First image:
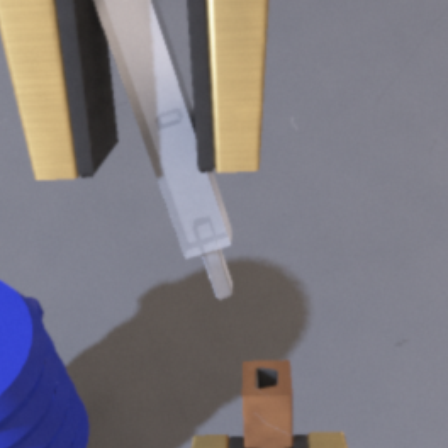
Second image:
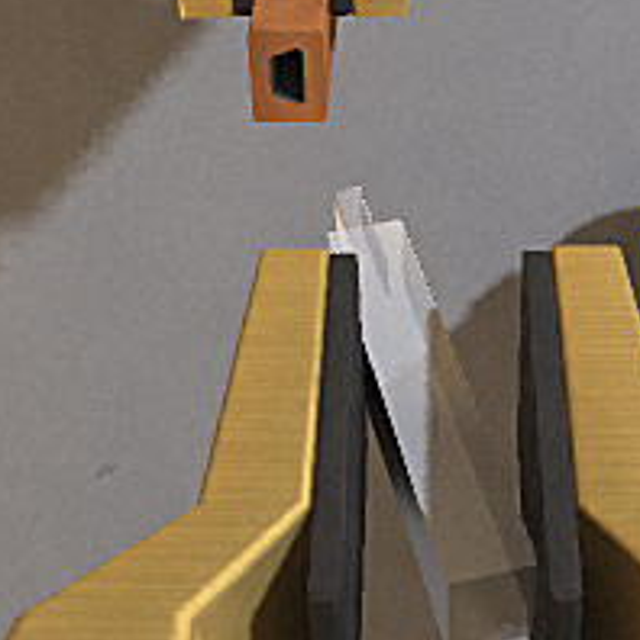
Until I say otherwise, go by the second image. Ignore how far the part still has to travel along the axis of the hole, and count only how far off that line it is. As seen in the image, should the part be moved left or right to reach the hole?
Left
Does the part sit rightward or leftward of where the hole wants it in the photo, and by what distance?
Rightward, 6 mm
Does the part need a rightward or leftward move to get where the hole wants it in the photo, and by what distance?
Leftward, 6 mm
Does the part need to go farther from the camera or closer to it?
Closer to the camera, by 6 mm.
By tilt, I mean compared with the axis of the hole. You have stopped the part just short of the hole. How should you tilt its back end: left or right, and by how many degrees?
Left, 16°
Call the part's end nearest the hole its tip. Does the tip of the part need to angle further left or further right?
Further right
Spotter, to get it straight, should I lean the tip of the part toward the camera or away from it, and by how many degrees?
Away from the camera, 4°
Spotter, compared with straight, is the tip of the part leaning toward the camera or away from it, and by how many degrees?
Toward the camera, 4°
